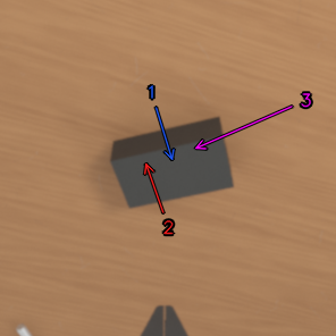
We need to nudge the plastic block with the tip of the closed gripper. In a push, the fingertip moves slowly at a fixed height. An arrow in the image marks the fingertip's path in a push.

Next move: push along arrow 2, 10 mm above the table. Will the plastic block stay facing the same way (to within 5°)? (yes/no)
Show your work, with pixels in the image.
The push goes from (163, 212) to (146, 164).
In the image, it goes mostly up.
The center of mass is at (173, 163).
The push's line passes left of the center of mass.
Pushing up, left of the center of mass, turns it clockwise.
Answer: no
